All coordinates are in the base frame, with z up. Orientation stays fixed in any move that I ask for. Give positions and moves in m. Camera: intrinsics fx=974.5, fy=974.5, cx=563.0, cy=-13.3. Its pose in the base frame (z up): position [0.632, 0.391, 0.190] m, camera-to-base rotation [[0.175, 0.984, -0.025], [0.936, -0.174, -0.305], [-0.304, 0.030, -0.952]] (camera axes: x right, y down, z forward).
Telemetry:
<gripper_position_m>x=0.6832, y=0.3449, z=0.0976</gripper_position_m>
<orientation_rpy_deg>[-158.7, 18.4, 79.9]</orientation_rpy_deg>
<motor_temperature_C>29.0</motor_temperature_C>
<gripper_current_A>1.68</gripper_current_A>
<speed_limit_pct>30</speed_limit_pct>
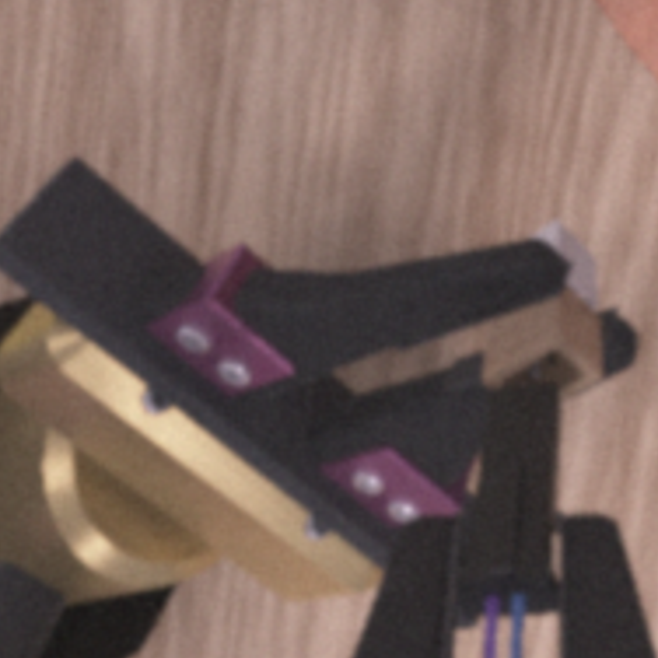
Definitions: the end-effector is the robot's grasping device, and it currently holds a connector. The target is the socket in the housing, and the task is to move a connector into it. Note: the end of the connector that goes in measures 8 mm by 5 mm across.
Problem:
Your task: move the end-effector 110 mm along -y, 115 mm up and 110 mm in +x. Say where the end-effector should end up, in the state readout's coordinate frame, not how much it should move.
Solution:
x=0.7932, y=0.2349, z=0.2126
